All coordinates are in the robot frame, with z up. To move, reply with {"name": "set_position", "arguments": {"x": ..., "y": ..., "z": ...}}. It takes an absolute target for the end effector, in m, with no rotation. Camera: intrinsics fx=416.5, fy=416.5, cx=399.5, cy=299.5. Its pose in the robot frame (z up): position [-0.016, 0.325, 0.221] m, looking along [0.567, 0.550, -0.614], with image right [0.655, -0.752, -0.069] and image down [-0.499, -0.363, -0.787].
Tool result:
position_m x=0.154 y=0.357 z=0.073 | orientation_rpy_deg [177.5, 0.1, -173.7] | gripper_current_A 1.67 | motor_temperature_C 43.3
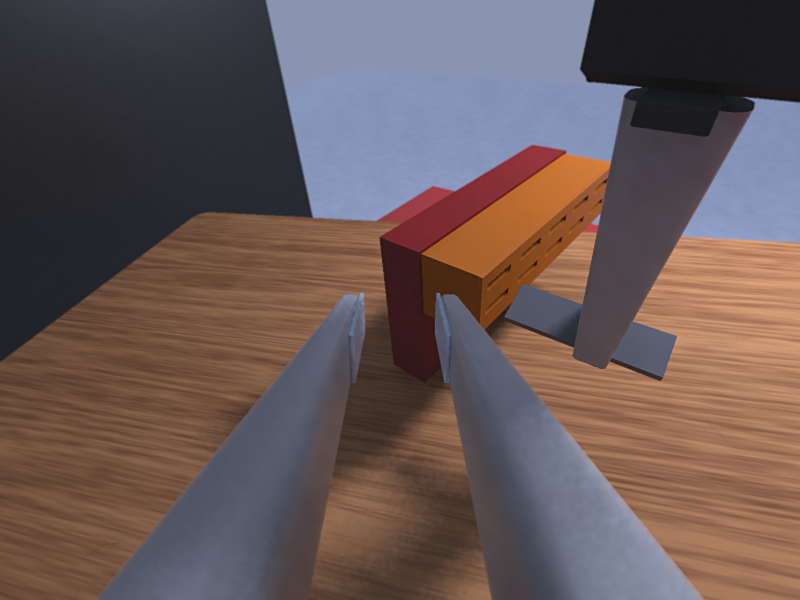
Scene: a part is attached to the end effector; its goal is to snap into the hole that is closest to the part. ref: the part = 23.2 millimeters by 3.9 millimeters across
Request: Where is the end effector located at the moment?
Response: x=0.154 y=0.357 z=0.073
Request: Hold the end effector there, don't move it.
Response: {"name": "set_position", "arguments": {"x": 0.154, "y": 0.357, "z": 0.073}}
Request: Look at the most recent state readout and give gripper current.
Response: 1.67 A
